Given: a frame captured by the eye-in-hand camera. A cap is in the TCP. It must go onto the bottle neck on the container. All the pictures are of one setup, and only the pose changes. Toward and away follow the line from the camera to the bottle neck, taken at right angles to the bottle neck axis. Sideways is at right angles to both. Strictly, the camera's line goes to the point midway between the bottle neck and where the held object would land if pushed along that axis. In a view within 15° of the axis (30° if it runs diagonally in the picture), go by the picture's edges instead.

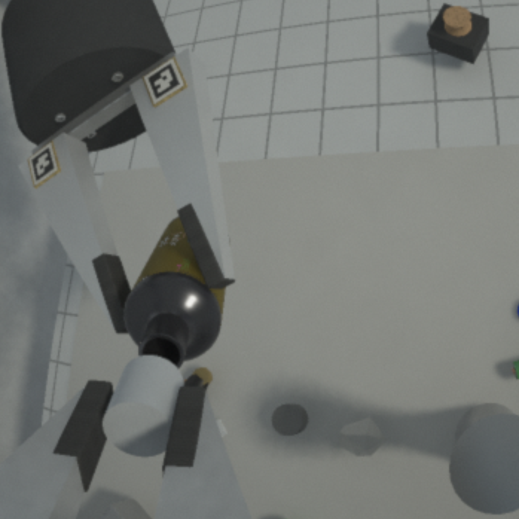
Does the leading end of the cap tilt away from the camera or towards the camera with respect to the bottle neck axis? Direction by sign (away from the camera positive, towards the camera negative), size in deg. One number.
0
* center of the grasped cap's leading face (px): [152, 381]
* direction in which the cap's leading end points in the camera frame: [-0.02, -0.22, 0.97]
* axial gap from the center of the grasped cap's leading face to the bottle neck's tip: 16.2 mm

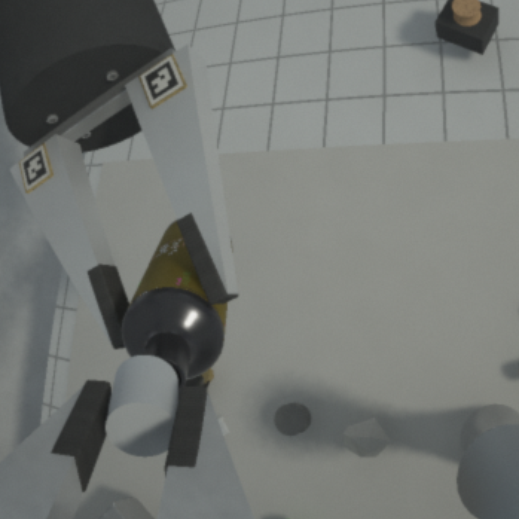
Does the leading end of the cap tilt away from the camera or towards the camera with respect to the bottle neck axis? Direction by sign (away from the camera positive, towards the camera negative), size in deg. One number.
+4
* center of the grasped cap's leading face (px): [146, 381]
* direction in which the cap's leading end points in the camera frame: [-0.14, -0.23, 0.96]
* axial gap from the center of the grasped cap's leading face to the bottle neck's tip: 4.8 mm

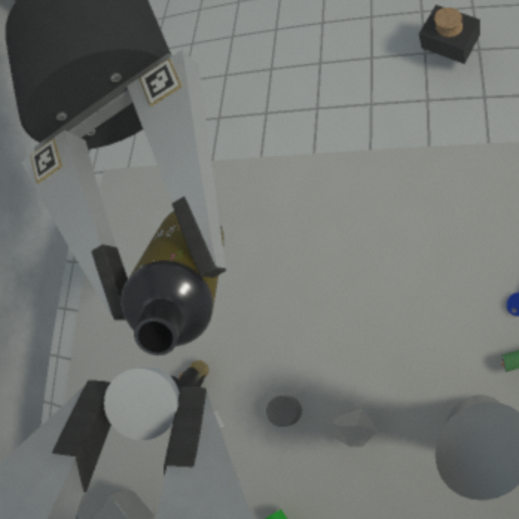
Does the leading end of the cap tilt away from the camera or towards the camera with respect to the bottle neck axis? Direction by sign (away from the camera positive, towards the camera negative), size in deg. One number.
+32
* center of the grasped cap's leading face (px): [148, 397]
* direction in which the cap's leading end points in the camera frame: [-0.13, 0.31, 0.94]
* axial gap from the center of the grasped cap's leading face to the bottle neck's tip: 29.6 mm

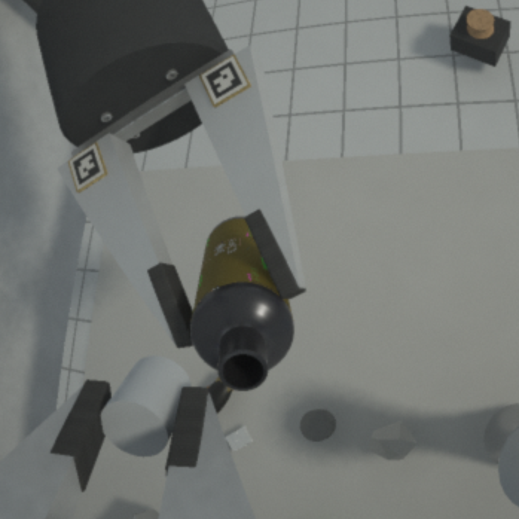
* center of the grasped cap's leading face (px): [161, 382]
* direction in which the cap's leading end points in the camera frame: [0.15, -0.22, 0.96]
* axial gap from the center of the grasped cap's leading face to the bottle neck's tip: 6.2 mm

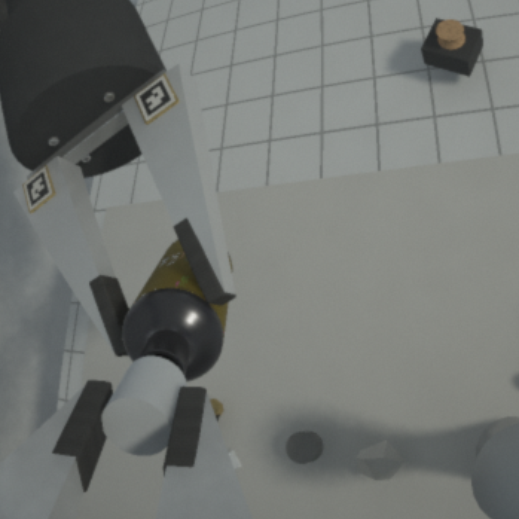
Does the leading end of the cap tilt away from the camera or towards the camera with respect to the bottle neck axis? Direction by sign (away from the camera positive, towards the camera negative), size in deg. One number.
-2
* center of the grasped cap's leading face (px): [156, 383]
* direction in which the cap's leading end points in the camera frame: [0.04, -0.17, 0.98]
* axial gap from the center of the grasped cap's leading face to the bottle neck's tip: 7.4 mm

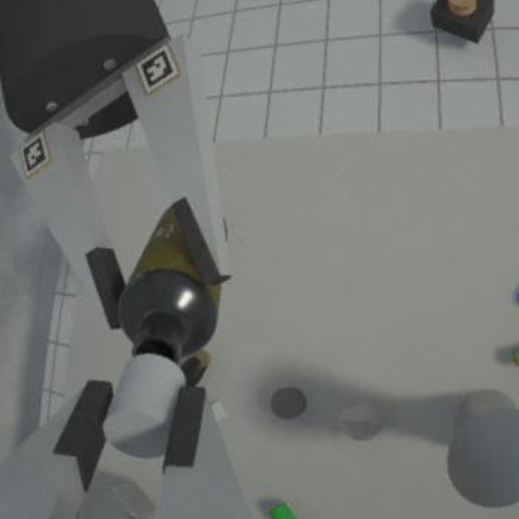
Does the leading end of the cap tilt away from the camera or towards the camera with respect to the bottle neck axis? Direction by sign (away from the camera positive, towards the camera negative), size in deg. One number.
-5
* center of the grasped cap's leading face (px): [154, 378]
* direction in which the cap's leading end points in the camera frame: [0.02, -0.36, 0.93]
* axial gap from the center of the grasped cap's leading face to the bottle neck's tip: 13.0 mm

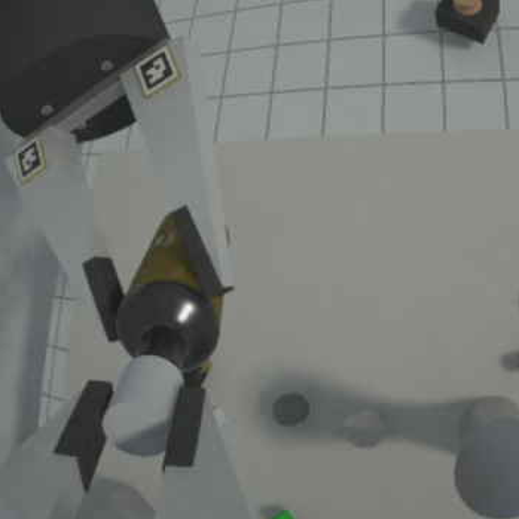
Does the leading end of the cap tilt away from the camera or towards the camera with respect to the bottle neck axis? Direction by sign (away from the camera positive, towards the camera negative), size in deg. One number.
+3
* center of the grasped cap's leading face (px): [152, 381]
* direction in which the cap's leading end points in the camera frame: [-0.02, -0.22, 0.97]
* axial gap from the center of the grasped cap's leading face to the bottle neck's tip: 4.4 mm

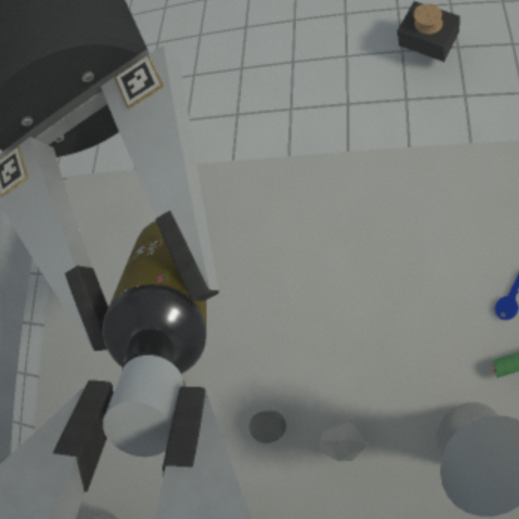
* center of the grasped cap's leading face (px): [152, 381]
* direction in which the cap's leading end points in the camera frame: [-0.03, -0.22, 0.97]
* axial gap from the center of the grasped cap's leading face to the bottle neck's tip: 3.0 mm
